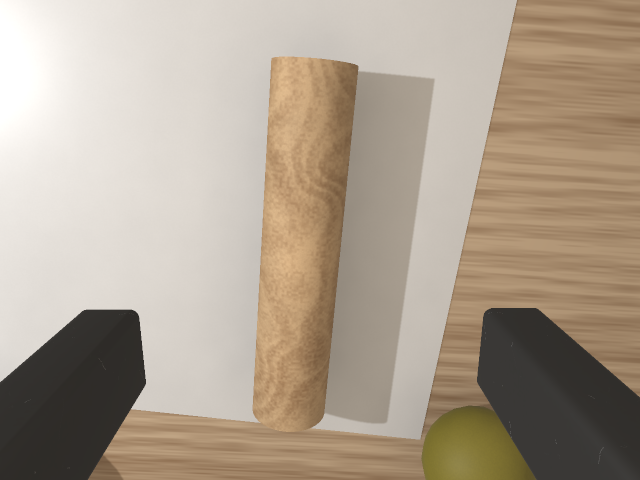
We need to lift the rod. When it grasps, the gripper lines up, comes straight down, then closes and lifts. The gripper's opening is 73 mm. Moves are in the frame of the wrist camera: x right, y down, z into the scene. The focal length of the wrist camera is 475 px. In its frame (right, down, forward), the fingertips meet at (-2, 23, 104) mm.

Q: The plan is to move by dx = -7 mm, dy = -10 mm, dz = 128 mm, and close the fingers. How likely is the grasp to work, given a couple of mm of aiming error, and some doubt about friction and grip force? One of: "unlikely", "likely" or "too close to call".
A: likely

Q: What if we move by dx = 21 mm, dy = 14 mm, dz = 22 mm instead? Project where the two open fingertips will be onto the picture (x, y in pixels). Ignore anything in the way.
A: (253, 381) and (529, 380)

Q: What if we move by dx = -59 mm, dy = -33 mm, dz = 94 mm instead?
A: (86, 217) and (262, 217)

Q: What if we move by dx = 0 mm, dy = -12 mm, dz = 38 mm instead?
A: (191, 277) and (435, 277)

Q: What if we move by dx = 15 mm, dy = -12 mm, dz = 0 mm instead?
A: (212, 292) and (546, 291)

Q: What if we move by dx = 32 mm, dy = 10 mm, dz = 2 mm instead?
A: (291, 390) and (619, 388)

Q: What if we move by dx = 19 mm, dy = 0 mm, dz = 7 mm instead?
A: (236, 341) and (549, 340)

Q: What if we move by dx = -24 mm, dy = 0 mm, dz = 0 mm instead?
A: (34, 348) and (370, 346)
